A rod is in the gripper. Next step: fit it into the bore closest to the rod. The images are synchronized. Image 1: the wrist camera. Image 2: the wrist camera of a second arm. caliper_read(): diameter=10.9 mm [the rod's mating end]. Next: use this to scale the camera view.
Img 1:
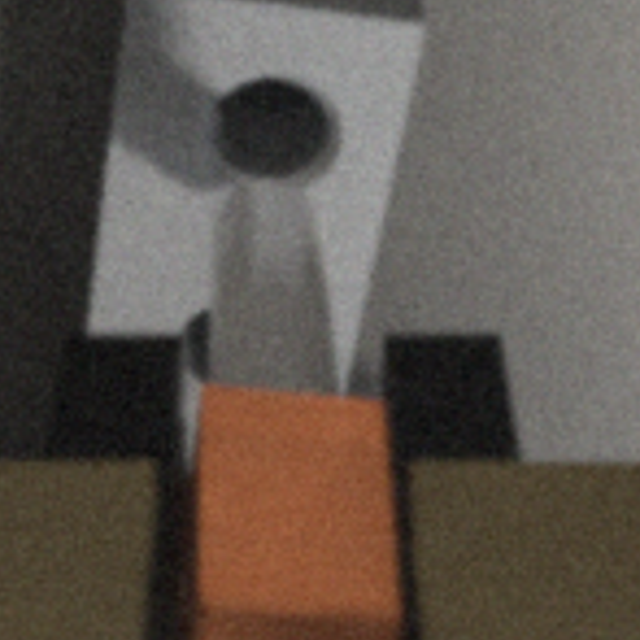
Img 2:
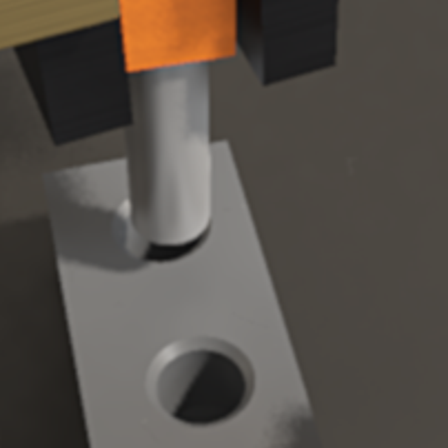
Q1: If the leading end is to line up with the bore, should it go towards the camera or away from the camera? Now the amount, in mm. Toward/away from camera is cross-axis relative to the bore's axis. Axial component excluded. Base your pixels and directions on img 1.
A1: towards, 5.6 mm

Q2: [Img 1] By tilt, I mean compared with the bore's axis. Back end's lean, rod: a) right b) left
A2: a

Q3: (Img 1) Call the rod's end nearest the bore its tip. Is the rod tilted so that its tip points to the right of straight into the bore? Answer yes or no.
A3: no
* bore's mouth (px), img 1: (269, 135)
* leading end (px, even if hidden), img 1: (267, 222)
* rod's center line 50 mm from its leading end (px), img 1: (285, 597)
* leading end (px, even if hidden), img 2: (170, 219)
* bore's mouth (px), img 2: (161, 224)
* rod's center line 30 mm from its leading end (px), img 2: (163, 55)
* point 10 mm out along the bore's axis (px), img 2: (156, 178)
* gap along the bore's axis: 7.1 mm
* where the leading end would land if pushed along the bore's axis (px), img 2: (173, 252)
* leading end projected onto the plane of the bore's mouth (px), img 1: (267, 182)

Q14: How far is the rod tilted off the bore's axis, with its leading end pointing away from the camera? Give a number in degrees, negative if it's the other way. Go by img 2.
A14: -1

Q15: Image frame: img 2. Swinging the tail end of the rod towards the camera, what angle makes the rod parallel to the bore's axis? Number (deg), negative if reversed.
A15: +1
